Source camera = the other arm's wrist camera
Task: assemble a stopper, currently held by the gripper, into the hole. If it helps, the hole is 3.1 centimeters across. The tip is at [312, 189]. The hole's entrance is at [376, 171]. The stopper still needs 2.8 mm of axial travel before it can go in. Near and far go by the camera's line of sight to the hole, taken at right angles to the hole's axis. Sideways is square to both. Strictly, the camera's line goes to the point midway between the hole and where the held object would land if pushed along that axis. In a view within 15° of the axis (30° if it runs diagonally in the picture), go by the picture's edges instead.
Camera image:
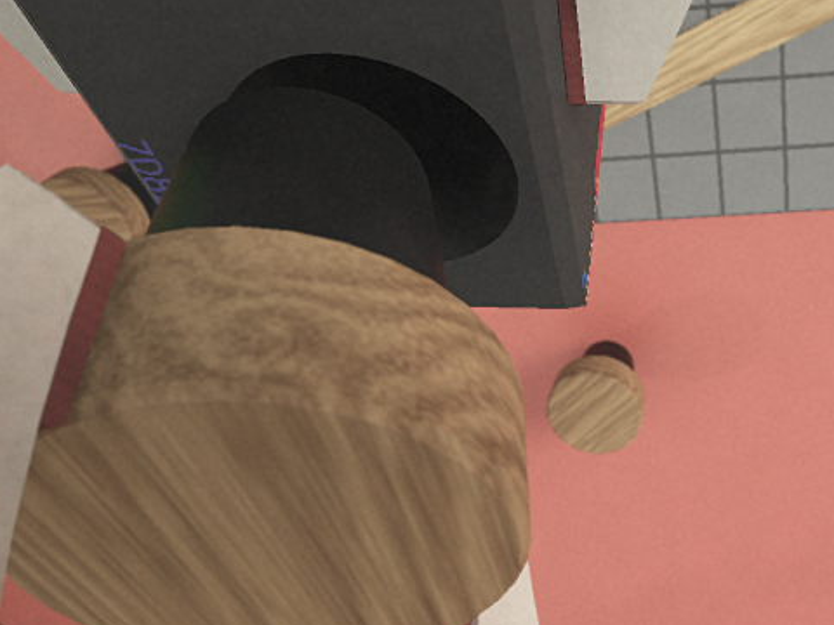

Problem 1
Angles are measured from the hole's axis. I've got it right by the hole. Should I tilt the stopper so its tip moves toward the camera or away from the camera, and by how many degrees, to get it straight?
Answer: Tip toward the camera, 11°
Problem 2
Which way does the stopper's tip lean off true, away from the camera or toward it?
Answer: Away
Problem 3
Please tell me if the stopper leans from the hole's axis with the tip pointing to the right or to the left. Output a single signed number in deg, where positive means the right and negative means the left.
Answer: -5
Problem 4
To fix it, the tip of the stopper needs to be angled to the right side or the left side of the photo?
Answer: It needs to be angled to the right side.
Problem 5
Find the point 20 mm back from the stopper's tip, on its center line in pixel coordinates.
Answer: [298, 324]
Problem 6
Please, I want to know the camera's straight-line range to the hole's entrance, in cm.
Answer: 12.1 cm
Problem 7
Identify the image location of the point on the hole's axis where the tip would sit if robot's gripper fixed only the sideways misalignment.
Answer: [371, 191]
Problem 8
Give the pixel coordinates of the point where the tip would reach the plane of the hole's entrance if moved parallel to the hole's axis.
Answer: [317, 170]
